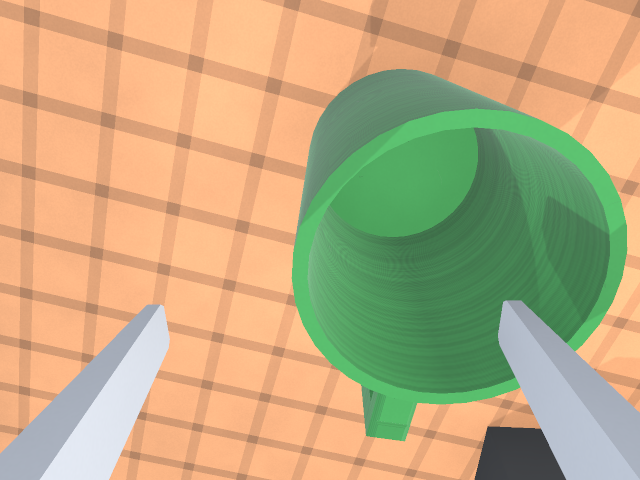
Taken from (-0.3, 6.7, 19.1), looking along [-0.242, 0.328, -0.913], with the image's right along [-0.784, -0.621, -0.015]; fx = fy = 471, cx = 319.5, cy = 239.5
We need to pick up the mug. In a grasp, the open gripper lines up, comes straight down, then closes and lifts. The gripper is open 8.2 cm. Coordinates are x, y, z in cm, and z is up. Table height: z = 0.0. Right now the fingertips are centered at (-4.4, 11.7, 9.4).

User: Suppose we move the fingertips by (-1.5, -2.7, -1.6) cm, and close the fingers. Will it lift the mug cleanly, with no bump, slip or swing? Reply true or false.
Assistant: true

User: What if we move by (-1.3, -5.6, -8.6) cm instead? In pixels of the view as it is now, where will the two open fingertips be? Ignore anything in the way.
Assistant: (340, 117) and (557, 113)
